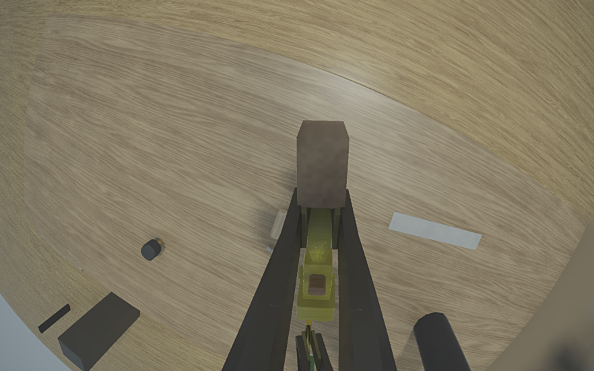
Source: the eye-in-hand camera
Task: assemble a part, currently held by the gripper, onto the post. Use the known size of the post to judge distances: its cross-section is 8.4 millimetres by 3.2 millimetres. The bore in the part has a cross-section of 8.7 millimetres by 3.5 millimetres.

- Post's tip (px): (308, 318)
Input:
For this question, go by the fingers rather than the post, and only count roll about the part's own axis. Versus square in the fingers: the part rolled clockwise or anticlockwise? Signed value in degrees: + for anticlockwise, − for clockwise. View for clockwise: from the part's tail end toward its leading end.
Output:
0
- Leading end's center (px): (316, 303)
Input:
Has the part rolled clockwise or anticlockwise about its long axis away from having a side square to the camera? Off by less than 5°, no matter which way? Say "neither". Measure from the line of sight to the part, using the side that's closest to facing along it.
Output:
neither
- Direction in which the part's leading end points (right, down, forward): [0.02, 0.91, 0.42]
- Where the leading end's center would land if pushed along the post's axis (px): (313, 334)
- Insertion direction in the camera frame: [0.02, 0.91, 0.42]
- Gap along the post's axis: 25.7 mm
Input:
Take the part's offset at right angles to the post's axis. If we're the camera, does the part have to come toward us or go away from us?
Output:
away from us
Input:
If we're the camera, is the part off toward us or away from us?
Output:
toward us
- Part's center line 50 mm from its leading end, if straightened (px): (321, 205)
